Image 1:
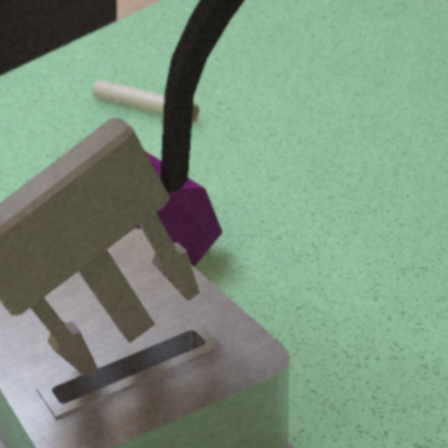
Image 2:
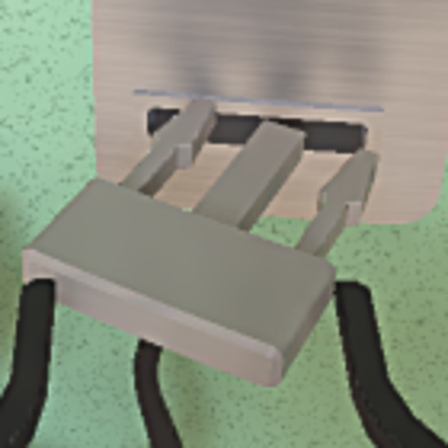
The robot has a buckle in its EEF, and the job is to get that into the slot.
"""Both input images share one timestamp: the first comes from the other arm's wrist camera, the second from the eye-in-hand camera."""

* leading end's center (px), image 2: (285, 136)
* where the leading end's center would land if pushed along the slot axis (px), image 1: (140, 349)
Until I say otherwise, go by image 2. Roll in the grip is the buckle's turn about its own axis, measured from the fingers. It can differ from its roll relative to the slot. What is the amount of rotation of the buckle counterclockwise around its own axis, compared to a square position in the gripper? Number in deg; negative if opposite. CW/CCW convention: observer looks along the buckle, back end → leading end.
1
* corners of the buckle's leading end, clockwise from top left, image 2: (197, 95), (379, 153), (375, 178), (196, 120)
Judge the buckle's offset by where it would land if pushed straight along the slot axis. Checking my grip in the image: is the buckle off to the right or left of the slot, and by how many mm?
Right, 4.4 mm
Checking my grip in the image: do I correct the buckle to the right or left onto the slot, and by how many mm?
Left, 4.4 mm
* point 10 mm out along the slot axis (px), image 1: (124, 328)
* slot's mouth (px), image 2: (256, 131)
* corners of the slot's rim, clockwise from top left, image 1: (49, 388), (193, 328), (207, 343), (61, 405)
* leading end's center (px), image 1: (138, 329)
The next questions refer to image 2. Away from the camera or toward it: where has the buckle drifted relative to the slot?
Toward it
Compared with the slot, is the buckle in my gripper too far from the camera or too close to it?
It's too close to the camera.
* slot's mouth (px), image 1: (129, 365)
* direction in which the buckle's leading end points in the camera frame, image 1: [0.46, 0.59, 0.67]
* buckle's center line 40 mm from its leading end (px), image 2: (156, 305)
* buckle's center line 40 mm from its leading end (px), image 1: (49, 197)
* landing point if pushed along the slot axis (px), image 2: (286, 115)
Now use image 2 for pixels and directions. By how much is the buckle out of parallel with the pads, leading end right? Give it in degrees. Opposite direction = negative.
29
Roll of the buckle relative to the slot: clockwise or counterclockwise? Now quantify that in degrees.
clockwise, 1°
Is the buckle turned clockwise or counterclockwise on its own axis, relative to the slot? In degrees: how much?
clockwise, 1°
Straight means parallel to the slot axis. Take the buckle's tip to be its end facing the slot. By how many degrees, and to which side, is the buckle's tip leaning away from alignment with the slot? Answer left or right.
21 degrees, right
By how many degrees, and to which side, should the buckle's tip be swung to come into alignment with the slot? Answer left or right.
21 degrees, left
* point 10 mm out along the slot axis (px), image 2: (251, 170)
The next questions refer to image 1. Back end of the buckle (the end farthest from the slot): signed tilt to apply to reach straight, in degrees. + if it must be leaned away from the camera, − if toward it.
10°
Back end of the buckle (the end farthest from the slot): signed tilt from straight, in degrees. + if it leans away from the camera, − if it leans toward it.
-10°
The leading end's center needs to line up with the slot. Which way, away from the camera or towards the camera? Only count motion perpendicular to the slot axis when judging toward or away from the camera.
towards
